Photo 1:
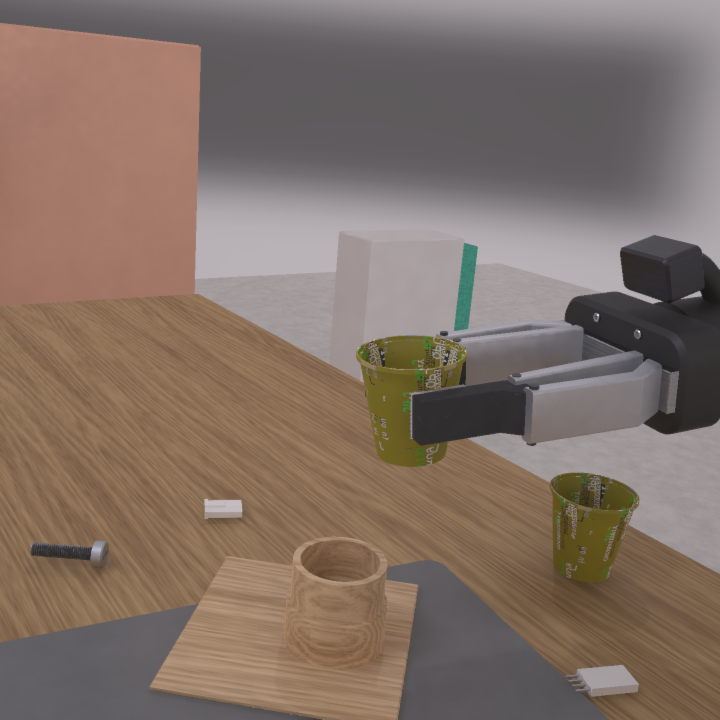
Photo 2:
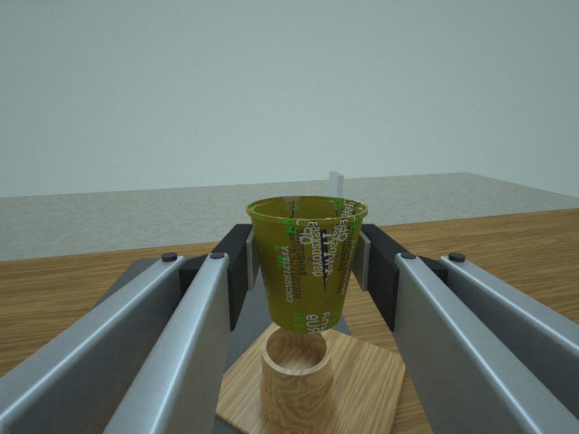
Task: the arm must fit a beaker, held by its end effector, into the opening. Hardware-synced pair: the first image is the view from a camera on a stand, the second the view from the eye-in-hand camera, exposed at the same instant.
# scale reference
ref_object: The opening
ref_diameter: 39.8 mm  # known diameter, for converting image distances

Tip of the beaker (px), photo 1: (411, 451)
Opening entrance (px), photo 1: (340, 560)
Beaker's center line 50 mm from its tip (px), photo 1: (411, 355)
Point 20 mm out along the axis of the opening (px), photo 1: (343, 523)
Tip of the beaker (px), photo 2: (305, 311)
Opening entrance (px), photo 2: (296, 345)
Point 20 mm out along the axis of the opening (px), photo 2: (296, 320)
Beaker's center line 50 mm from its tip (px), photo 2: (306, 209)
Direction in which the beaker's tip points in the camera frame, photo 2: [0.00, 0.97, 0.23]
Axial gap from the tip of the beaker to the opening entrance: 53.7 mm
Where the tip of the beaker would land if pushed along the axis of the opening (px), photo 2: (303, 392)
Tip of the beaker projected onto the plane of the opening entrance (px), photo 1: (401, 548)
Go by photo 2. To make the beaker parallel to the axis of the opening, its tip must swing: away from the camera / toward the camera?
Away
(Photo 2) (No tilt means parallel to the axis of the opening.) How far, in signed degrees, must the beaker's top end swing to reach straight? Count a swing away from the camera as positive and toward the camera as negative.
-6°
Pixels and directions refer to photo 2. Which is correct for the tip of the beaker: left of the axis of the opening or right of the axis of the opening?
Right
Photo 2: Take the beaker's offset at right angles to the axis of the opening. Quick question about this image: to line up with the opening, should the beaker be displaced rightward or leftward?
It should be displaced leftward.
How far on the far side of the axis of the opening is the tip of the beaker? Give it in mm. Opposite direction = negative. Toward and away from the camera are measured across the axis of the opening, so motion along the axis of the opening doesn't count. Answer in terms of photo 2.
-34.3
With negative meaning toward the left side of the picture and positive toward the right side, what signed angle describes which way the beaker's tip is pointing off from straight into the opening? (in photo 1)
+6°
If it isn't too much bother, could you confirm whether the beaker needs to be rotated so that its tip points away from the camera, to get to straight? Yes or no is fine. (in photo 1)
No
